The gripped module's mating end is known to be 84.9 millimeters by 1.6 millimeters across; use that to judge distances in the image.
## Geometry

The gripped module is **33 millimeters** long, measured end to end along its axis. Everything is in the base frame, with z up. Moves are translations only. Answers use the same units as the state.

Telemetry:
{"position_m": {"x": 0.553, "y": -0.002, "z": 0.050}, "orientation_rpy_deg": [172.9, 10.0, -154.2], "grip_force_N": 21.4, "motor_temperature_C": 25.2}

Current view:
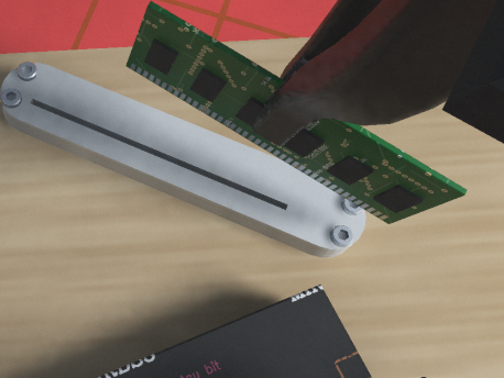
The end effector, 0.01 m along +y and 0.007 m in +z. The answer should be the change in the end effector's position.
{"x": 0.000, "y": 0.010, "z": 0.007}
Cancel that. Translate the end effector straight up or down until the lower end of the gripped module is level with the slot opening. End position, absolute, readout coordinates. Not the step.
{"x": 0.553, "y": -0.002, "z": 0.031}
